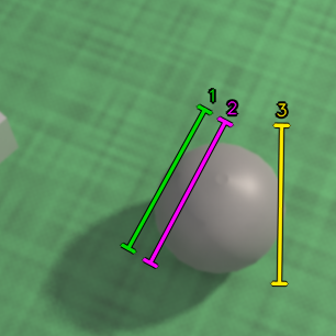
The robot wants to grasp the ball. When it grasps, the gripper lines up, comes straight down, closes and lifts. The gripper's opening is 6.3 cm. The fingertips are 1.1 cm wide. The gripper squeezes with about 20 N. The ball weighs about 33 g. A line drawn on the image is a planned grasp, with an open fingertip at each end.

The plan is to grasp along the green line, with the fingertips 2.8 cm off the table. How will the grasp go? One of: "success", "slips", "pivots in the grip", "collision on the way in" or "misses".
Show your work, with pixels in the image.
Open fingertips: (128, 248) and (204, 109)
Way in: clear.
The fingers overlap it by 1.3 cm from their tips.
They meet a corner or a slope.
That's too steep for friction to hold.
Answer: slips
